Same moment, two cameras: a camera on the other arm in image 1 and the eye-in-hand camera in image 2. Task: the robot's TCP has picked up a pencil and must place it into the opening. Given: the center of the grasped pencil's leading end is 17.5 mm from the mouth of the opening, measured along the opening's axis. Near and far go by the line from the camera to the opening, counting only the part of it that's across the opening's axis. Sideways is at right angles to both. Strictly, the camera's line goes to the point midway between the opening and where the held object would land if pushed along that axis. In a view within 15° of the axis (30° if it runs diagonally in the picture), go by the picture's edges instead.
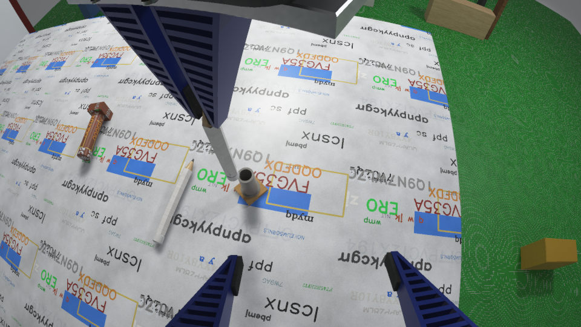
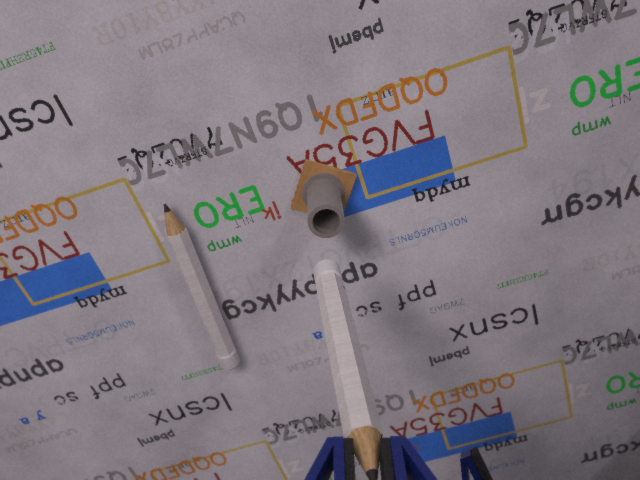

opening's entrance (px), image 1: (245, 175)
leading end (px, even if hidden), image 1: (233, 175)
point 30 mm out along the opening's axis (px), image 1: (238, 157)
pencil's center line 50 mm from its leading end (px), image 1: (220, 145)
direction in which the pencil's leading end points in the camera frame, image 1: [-0.04, 0.40, 0.91]
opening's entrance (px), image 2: (326, 221)
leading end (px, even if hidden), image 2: (326, 269)
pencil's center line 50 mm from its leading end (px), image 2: (347, 363)
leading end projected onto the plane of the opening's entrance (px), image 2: (324, 246)
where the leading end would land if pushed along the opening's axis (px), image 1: (237, 185)

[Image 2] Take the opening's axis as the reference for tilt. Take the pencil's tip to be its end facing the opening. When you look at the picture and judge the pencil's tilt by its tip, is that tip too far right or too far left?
The tip is too far left.

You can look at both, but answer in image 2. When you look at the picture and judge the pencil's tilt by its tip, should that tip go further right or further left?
The tip should go further right.

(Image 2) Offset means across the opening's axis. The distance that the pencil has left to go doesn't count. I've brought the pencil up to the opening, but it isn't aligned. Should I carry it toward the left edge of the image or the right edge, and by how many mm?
The right edge, 2 mm

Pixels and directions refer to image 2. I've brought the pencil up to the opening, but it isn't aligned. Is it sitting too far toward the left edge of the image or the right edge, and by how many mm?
The left edge, 2 mm

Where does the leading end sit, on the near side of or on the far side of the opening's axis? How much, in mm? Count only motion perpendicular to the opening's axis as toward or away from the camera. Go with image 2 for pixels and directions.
far side, 11 mm

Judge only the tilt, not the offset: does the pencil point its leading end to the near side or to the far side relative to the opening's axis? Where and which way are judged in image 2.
near side

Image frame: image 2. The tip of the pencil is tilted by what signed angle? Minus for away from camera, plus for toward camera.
+3°

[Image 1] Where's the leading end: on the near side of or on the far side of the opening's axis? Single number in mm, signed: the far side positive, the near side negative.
-6

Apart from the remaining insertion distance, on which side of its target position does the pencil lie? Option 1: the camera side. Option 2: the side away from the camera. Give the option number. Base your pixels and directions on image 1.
1
